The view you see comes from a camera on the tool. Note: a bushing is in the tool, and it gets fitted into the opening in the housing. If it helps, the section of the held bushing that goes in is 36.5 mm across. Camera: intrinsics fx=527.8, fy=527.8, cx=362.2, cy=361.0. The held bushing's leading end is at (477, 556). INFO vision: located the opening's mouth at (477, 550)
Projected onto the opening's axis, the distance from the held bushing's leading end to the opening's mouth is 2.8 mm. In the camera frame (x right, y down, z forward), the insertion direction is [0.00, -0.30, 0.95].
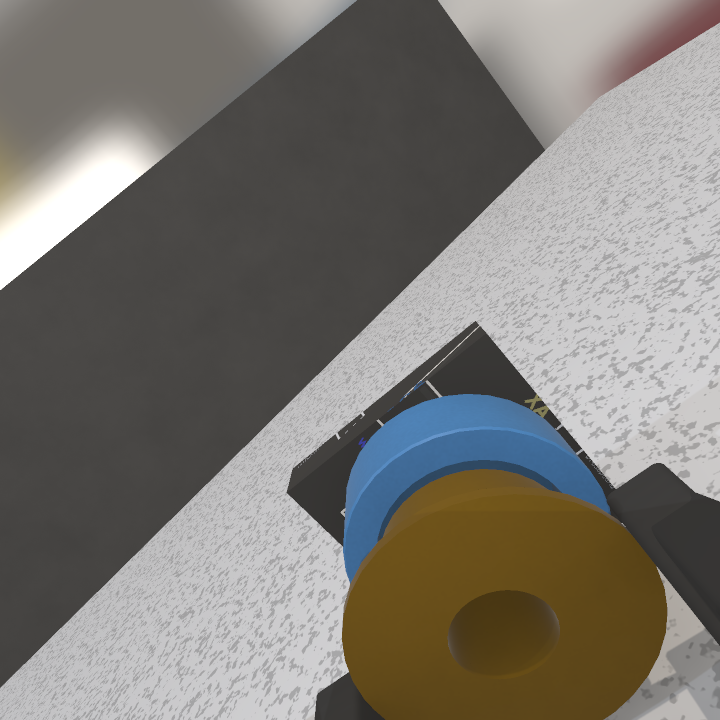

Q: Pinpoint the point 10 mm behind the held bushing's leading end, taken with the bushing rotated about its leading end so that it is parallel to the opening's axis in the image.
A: (490, 595)
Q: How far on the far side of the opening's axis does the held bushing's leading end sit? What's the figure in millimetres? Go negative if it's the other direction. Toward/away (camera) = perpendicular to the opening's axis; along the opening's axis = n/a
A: -1.0
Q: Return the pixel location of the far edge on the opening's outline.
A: (502, 627)
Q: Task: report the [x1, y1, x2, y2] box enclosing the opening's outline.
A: [376, 460, 579, 631]
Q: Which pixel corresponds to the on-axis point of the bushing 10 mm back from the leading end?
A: (490, 595)
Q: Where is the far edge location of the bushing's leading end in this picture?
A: (501, 630)
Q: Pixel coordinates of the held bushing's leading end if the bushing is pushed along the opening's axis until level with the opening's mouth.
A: (474, 547)
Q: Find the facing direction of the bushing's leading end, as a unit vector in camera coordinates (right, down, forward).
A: [0.00, -0.30, 0.95]
